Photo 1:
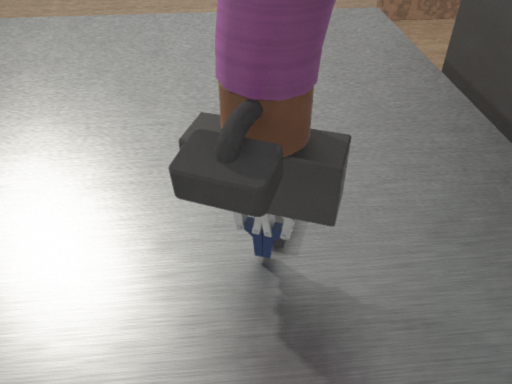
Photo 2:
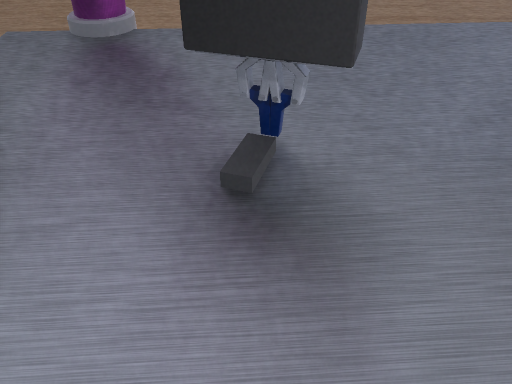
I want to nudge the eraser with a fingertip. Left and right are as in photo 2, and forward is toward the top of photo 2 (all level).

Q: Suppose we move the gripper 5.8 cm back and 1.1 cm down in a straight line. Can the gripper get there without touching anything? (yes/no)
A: no
